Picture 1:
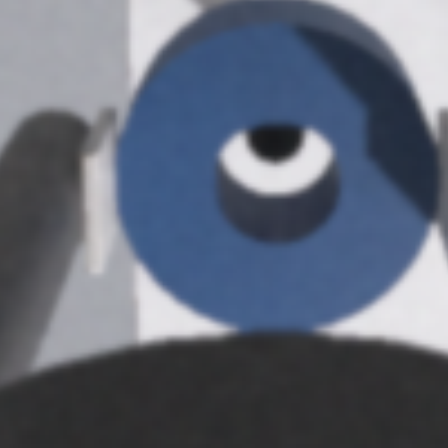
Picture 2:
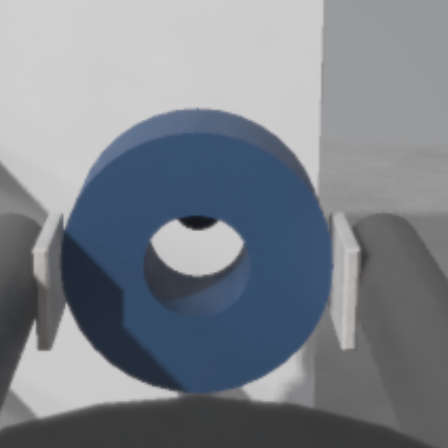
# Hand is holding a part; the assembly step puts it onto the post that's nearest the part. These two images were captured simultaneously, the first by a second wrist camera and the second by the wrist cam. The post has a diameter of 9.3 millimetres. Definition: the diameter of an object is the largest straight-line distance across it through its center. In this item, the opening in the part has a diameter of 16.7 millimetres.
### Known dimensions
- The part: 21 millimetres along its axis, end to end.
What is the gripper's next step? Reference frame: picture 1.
It's lined up and straight, so push it straight on.
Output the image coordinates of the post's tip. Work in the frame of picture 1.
x=275, y=135
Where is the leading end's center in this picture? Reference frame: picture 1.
x=275, y=138
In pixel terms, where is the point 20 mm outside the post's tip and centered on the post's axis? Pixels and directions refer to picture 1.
x=275, y=175
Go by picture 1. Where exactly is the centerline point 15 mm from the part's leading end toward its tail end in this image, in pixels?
x=276, y=169
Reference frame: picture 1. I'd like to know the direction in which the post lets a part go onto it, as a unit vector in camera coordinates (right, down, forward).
[0.00, -0.28, 0.96]
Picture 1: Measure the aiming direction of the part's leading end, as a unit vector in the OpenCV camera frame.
[0.00, -0.28, 0.96]
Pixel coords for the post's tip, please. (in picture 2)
x=198, y=205
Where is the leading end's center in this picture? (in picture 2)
x=197, y=229
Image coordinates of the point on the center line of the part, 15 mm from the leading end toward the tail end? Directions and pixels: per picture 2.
x=196, y=255
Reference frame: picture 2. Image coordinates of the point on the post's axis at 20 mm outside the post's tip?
x=198, y=236
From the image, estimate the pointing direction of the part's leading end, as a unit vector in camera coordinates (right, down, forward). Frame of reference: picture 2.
[0.01, -0.27, 0.96]
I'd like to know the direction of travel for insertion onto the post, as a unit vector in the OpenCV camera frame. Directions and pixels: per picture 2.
[0.01, -0.27, 0.96]
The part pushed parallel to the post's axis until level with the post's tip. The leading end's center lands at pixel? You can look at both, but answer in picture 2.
x=197, y=216
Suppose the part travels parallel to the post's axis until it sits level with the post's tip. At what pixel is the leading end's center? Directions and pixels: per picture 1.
x=275, y=122
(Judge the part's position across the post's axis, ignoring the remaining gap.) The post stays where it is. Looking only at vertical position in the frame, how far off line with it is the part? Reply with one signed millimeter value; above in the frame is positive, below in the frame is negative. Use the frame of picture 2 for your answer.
-2.1 mm
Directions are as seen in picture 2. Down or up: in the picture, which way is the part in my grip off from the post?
down
